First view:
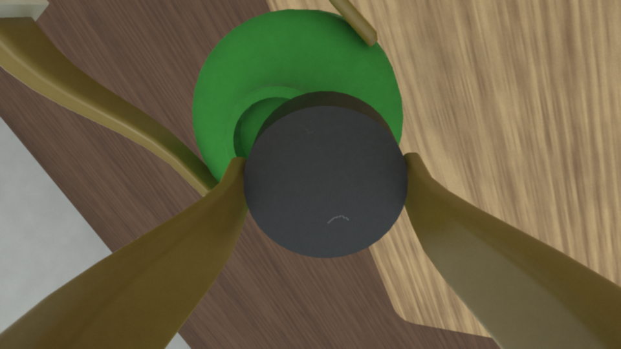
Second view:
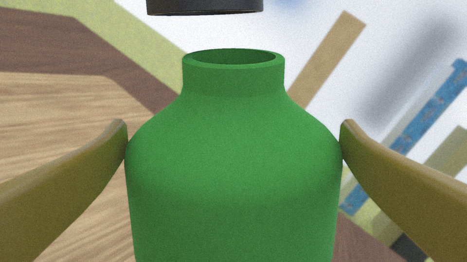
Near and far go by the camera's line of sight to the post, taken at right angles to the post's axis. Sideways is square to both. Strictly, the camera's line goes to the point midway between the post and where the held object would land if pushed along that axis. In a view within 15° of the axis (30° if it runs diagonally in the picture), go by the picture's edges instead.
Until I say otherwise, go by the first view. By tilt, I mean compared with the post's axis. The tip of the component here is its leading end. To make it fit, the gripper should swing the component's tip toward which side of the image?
Right
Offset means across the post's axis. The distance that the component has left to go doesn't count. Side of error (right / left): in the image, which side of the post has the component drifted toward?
Right
